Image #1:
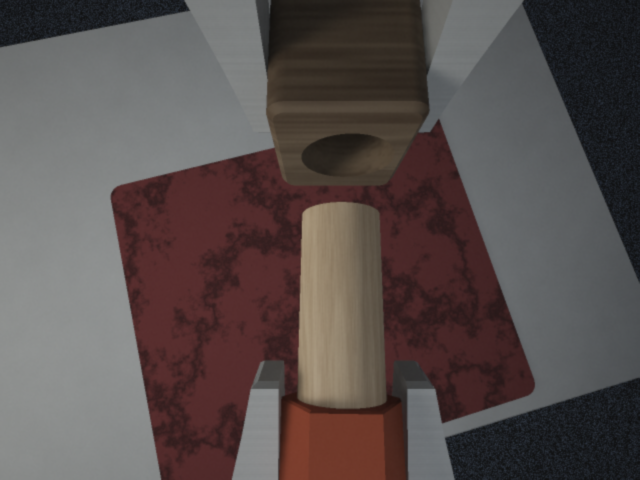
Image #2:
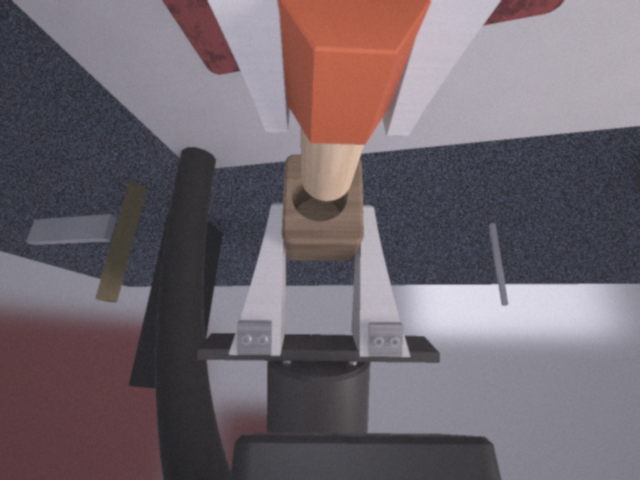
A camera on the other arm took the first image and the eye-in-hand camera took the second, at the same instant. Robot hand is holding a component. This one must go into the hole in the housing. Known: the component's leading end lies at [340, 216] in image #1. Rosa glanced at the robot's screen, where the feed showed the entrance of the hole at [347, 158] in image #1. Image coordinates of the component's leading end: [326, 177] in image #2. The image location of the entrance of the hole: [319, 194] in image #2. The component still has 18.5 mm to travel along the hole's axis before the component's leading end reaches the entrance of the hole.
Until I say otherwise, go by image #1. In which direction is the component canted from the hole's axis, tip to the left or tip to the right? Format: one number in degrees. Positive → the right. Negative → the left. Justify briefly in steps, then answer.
Tip at [340, 216]
50 mm back along its center line: [341, 402]
If it were straight, that would be at [343, 401]
The difference has a component of 2.2 px to the left
At about 3.91 px/mm, that's 2.2 / 3.91 = 0.6 mm
Its tail end leans asin(0.6 / 50) = 1° that way, so its tip points to the right
=> 1
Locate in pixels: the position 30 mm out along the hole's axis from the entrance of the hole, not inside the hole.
[349, 254]
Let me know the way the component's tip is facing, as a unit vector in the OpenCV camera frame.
[0.02, -0.97, 0.26]
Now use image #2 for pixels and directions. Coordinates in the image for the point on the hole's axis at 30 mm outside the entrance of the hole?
[322, 163]
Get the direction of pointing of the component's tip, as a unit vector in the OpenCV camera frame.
[-0.04, 0.26, 0.96]
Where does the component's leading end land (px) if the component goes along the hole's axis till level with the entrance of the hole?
[324, 194]
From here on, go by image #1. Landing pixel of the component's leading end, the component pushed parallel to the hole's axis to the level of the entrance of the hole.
[339, 158]
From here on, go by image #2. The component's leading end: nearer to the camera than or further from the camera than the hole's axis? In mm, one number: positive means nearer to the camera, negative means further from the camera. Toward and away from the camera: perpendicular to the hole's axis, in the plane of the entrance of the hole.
-0.2
